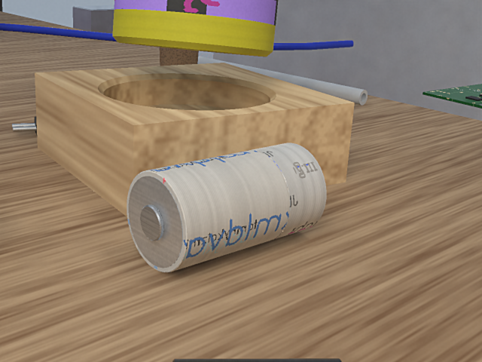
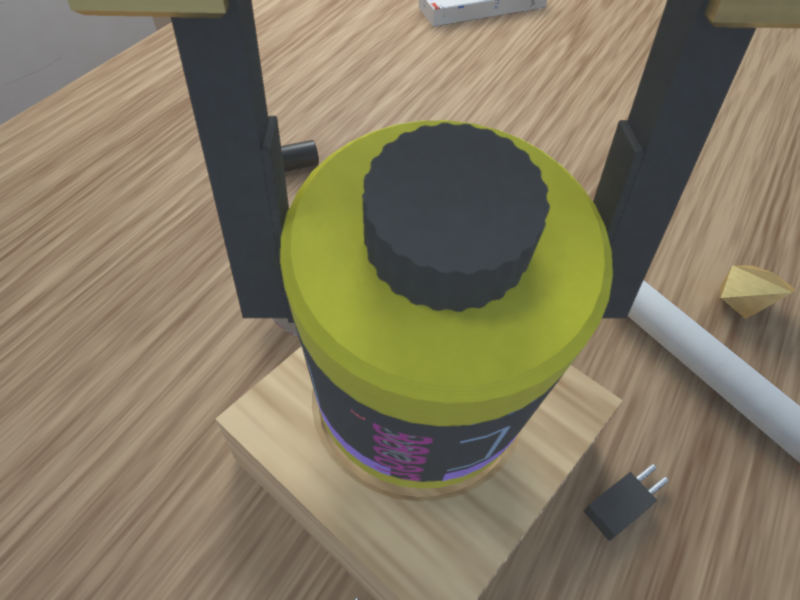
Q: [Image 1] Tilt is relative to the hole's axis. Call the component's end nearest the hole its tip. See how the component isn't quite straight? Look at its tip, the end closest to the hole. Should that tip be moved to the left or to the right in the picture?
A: Right

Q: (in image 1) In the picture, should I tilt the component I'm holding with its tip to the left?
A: No

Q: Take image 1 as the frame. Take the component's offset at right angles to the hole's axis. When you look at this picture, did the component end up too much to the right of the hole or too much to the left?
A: right

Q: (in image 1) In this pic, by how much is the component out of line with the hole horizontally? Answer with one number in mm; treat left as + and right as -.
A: -1.3 mm

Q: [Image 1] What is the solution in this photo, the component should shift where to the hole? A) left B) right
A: A

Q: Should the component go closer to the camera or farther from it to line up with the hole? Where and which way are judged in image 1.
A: Closer

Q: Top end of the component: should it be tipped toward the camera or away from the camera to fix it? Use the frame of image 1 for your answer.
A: toward

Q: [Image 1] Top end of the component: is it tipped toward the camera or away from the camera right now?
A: away
